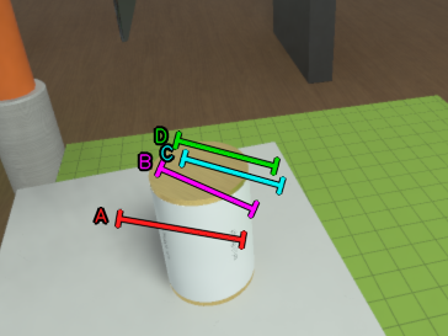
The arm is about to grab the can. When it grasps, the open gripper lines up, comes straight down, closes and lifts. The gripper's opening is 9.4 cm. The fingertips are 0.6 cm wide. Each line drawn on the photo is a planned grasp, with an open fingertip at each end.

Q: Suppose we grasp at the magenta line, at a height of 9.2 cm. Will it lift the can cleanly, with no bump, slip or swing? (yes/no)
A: yes
